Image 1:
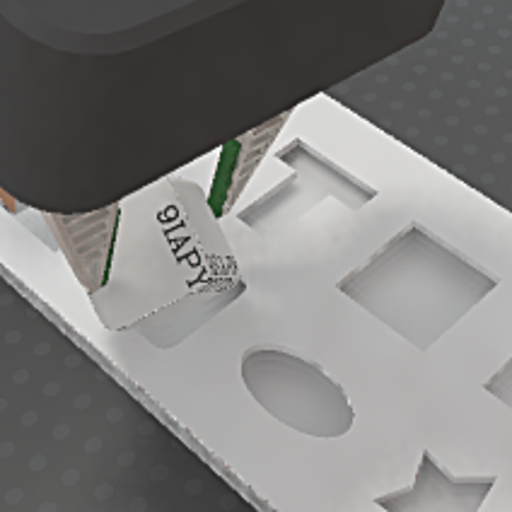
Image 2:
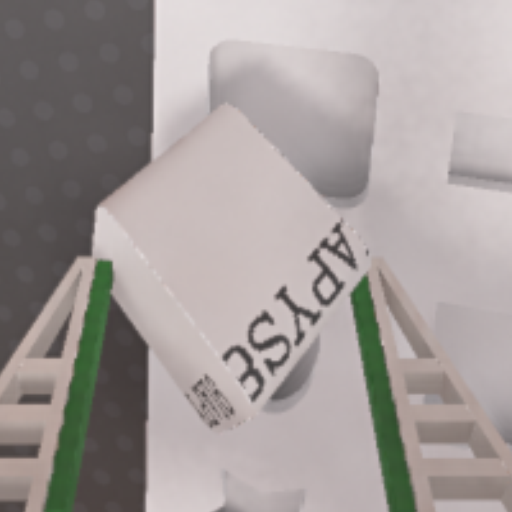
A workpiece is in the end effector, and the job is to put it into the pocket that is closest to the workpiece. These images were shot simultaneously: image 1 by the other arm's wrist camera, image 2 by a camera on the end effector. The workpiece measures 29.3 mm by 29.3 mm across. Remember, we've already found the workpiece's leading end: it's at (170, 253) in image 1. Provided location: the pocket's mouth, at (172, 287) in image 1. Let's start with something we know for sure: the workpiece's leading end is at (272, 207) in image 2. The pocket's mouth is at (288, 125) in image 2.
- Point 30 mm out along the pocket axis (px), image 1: (152, 211)
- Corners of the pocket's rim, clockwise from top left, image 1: (90, 290), (179, 226), (254, 284), (164, 354)
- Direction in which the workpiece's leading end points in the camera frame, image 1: [0.16, 0.04, 0.99]
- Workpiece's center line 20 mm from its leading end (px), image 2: (174, 308)
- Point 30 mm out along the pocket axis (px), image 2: (266, 241)
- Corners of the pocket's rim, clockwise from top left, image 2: (209, 36), (382, 56), (366, 212), (203, 186)
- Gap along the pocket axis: 17.7 mm
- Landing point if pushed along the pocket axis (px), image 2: (283, 145)
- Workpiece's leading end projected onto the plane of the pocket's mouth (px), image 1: (181, 297)
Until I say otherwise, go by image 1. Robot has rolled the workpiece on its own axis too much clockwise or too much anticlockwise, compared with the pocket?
clockwise
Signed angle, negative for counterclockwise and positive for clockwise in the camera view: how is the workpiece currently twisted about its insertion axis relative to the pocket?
24°
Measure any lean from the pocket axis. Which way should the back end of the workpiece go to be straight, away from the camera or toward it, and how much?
Away from the camera, 35 degrees.
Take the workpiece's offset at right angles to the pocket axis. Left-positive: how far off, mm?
-1.5 mm
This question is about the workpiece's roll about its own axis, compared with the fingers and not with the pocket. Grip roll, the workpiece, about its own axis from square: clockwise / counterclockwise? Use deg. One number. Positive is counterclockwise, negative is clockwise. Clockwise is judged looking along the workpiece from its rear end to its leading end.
-16
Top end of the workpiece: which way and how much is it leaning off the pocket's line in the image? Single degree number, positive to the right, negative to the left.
-20°
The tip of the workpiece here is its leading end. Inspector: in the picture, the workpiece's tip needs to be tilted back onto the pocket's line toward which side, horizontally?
Left
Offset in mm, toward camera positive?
3.9 mm
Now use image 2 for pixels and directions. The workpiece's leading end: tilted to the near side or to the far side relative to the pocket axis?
Near side
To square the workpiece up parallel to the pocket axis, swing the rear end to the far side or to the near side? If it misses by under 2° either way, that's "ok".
Near side
